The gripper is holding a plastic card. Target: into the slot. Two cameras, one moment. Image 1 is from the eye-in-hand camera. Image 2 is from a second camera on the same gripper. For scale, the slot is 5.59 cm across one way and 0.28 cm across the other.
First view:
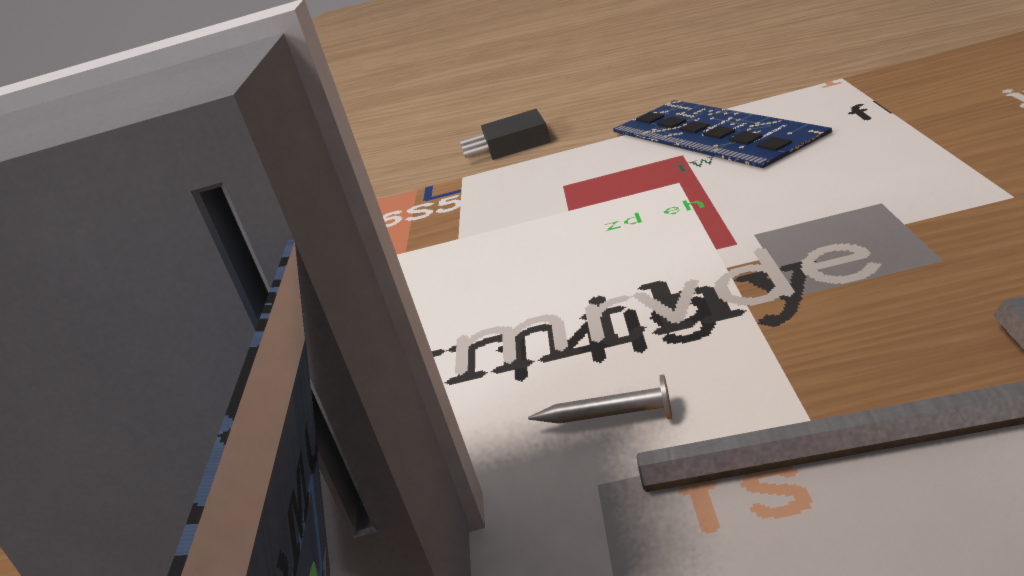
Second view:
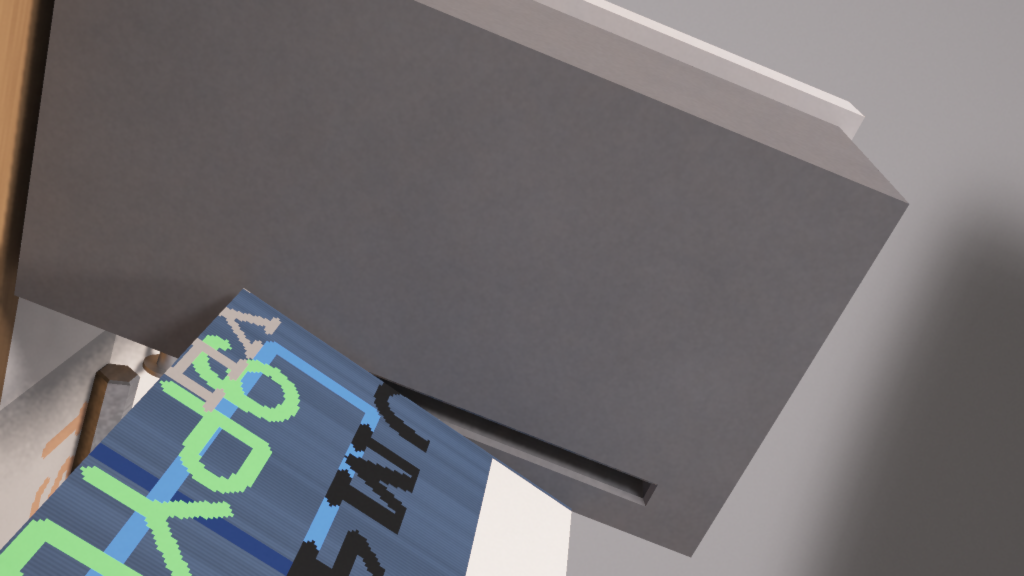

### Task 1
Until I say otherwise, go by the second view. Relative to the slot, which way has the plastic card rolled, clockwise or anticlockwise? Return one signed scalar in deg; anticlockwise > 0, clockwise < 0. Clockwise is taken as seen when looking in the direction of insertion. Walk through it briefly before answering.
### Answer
Across its leading end, its midline runs from (251, 295) to (561, 504)
Matched to the slot, that would run from (233, 335) to (586, 471)
So it's rolled about 15° clockwise
Answer: -15

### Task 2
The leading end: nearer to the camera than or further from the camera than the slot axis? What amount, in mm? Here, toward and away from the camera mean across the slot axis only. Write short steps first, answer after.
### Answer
The second view: leading end at (412, 403), slot at (458, 420)
The first view: leading end at (311, 421), slot at (294, 379)
Let g be the gap along the axis, d the offset away from the second view's camera, and s the offset to the right in the second view
s ≈ -6.7 mm
In the second view it looks -0.2 mm out along the axis: 0.56 g + 0.83 d + 0.04 s = -0.2
In the first view it looks 5.0 mm out along the axis: 0.55 g - 0.48 d - 0.68 s = 5.0
Solving: g = 0.6 mm, d = -0.3 mm
Answer: 0.3 mm nearer

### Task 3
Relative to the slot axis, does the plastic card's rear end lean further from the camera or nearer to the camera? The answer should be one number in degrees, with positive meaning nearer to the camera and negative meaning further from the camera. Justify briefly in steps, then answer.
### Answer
If it were straight, the plastic card would be seen about 34° from end-on
It's seen about 35° from end-on
Its rear end leans 35 - 34 = 1° further from the camera, so its leading end points nearer to the camera
Answer: -1

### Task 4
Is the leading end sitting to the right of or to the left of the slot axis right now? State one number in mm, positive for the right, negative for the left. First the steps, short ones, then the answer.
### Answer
Leading end at (412, 403), slot at (458, 420)
Gap along the axis ≈ 0.5 mm
Pushed straight in, it lands at (413, 402)
Its miss has a component of 49.1 px to the left
Scale that way ≈ 7.34 px/mm
Offset = 49.1 / 7.34 = 6.7 mm
Answer: -6.7

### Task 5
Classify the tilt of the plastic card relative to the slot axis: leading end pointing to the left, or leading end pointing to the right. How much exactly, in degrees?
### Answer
1° left
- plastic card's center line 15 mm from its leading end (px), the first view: (297, 491)
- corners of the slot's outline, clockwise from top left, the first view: (197, 194), (219, 188), (372, 529), (354, 534)
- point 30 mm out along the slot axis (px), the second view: (409, 573)
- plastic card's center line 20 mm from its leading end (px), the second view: (374, 497)
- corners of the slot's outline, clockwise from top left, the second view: (268, 336), (651, 486), (643, 501), (263, 353)
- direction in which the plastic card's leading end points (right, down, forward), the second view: [0.12, -0.42, 0.90]
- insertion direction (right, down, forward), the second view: [0.12, -0.40, 0.91]
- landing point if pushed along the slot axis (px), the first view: (311, 419)
